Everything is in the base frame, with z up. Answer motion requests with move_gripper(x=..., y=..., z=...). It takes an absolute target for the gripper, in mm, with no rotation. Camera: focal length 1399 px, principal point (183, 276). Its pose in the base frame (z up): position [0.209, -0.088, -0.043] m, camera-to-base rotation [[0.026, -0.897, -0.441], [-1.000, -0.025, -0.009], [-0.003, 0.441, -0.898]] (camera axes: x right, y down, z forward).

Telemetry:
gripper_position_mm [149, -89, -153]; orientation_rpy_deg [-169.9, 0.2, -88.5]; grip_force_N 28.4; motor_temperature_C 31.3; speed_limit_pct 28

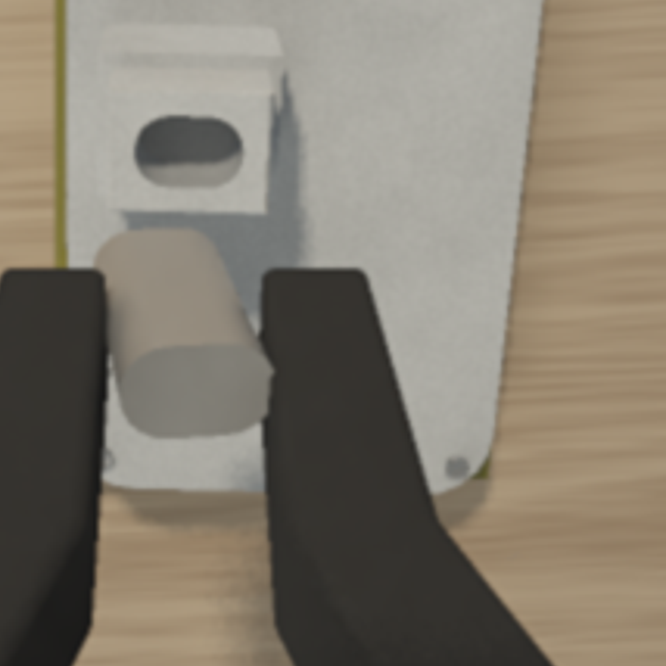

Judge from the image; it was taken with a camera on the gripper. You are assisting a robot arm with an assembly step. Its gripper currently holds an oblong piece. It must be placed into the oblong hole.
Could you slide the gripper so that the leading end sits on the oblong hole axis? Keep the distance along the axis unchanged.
move_gripper(x=150, y=-92, z=-153)
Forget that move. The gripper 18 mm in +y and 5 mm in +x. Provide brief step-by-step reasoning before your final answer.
Now at [149, -89, -153]
Move by [5, 18, 0]
x: 149 + 5 = 154
y: -89 + 18 = -71
z: -153 + 0 = -153
So: move_gripper(x=154, y=-71, z=-153)
